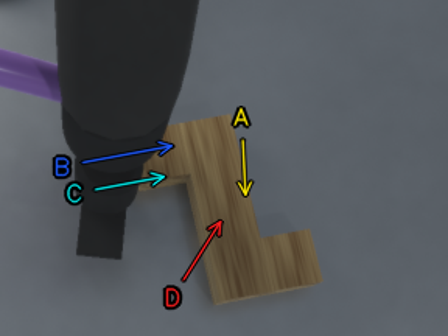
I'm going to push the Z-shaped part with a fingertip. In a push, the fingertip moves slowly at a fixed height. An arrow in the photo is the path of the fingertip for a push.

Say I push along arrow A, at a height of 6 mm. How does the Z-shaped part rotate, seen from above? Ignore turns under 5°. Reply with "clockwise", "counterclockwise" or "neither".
neither
